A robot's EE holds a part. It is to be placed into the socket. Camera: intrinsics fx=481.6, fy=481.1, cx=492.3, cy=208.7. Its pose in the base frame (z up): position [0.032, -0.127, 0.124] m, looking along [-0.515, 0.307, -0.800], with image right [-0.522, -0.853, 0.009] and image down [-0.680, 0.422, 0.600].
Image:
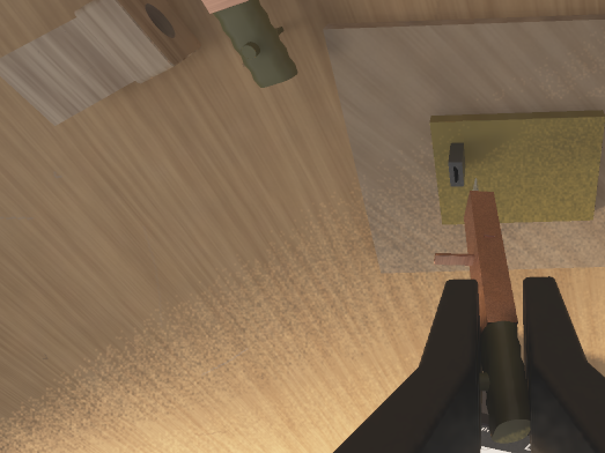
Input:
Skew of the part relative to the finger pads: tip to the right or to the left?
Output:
Left
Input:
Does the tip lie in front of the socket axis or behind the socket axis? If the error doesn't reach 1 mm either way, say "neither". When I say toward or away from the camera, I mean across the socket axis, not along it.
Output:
neither
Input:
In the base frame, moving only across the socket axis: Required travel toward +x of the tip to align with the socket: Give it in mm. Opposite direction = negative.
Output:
3.4
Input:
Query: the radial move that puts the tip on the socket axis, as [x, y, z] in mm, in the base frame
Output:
[3.4, 3.7, 0.0]
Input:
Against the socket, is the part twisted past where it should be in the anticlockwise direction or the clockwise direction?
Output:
clockwise
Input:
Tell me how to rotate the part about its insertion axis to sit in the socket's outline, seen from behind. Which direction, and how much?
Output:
Counterclockwise, 13 degrees
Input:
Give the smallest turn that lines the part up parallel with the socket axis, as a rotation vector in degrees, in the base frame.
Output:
[-2, 10, 0]
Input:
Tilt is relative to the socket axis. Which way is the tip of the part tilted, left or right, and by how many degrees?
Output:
Left, 7 degrees
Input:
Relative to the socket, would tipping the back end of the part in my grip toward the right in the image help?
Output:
No
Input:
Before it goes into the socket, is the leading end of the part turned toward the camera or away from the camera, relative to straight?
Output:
toward
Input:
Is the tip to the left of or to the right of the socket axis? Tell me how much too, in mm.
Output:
Right, 5.0 mm
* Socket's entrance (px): (456,174)
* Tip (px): (475,183)
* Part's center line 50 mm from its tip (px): (502,363)
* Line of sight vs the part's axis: 42 degrees
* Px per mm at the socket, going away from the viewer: 3.2
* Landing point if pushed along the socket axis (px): (475,177)
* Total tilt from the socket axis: 10 degrees
